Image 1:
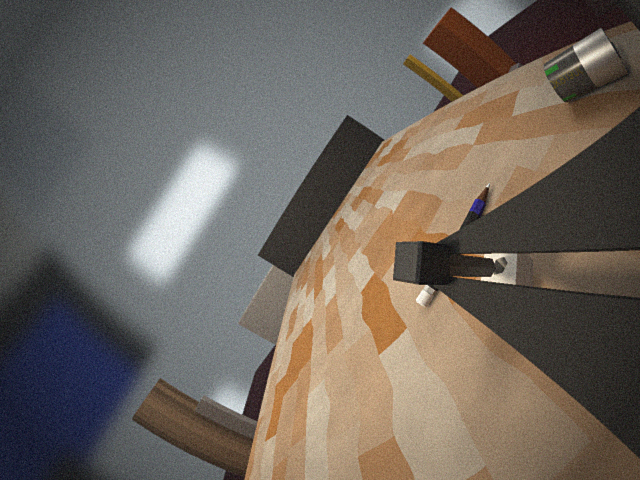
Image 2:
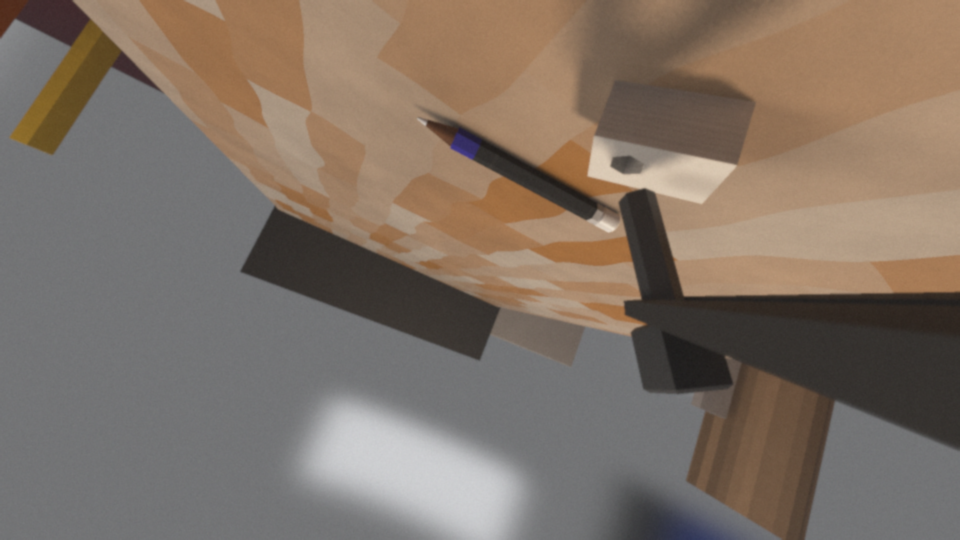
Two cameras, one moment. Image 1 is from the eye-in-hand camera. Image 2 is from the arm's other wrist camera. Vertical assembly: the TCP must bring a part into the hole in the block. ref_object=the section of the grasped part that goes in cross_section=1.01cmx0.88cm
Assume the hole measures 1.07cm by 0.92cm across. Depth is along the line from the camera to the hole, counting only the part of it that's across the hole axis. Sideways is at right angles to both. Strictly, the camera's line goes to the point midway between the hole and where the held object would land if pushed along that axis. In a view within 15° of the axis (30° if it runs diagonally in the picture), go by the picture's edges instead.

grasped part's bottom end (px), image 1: (487, 267)

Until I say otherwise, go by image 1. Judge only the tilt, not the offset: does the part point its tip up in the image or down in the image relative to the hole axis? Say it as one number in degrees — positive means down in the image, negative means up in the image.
-18

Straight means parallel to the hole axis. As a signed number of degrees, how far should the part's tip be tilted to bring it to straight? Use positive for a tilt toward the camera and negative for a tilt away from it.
+22°

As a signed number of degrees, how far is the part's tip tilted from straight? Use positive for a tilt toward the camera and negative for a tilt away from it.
-22°
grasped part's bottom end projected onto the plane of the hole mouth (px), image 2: (644, 171)
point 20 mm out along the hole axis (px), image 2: (605, 225)
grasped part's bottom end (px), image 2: (636, 196)
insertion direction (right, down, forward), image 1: [0.84, 0.53, 0.12]

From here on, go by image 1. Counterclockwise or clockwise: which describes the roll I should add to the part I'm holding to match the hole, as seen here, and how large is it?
Counterclockwise, 16°.

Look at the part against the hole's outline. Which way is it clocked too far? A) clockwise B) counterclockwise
A
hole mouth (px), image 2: (626, 165)
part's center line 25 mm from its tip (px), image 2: (657, 277)

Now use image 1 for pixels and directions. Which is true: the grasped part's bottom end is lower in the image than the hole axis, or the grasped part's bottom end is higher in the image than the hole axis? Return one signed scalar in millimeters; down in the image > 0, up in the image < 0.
+4.6

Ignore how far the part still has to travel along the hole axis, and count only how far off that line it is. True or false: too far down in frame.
True
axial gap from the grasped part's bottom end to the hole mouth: 8.3 mm
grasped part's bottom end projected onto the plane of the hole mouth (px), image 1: (496, 275)
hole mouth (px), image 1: (499, 265)

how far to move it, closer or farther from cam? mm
farther, 3.1 mm
